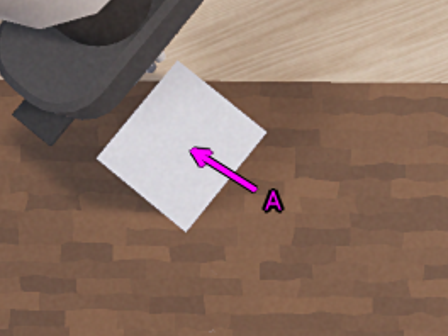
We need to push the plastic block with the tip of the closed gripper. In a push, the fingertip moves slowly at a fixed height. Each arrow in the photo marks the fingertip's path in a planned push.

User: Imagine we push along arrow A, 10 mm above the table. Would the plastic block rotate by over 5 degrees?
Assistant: No.
